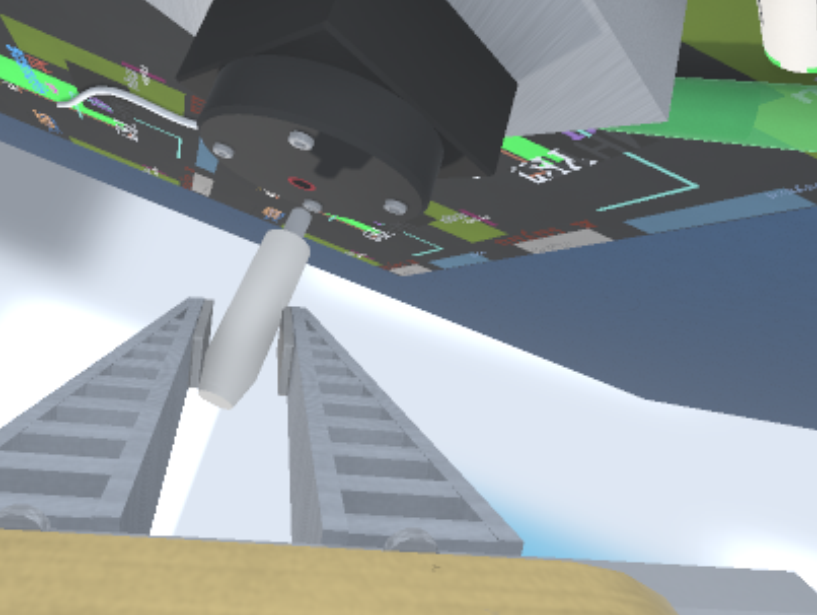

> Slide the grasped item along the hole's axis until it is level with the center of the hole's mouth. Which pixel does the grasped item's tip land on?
(313, 183)

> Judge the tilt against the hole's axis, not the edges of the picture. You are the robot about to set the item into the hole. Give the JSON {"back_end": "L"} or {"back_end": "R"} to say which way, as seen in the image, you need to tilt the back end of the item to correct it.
{"back_end": "R"}

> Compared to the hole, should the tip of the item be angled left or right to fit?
Left.

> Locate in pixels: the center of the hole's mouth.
(301, 183)

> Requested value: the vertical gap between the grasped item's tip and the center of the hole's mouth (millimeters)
8.7

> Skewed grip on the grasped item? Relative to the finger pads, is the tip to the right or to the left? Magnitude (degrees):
18° right

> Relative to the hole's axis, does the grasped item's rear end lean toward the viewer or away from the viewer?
toward

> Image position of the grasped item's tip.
(302, 212)

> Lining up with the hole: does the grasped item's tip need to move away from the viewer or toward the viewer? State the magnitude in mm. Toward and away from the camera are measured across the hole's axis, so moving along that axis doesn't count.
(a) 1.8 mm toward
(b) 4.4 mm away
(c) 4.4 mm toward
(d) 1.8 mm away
b

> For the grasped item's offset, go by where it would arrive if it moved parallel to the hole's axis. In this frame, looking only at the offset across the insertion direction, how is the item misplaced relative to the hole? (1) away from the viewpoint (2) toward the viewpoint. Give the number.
2

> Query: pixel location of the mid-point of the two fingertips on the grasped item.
(245, 324)

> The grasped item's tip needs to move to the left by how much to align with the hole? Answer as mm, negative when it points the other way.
3.0

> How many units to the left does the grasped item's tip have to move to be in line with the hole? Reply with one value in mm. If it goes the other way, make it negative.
3.0
